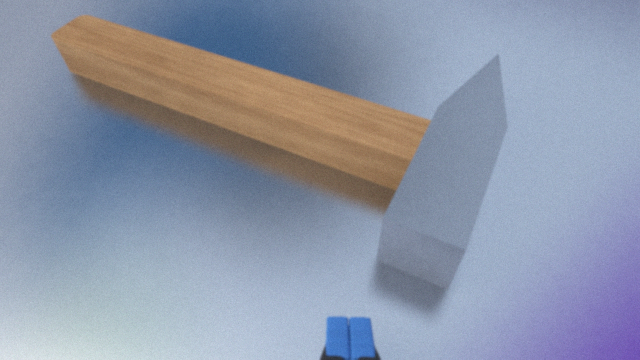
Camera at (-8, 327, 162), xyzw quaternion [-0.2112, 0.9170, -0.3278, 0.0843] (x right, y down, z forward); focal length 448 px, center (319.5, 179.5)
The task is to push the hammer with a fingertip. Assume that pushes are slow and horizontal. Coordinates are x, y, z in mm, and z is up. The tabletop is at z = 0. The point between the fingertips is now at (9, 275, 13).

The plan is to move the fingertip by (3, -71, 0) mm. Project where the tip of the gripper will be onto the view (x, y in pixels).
(408, 185)

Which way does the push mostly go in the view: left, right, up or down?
up

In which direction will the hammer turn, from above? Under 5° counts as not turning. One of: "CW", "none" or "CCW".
none
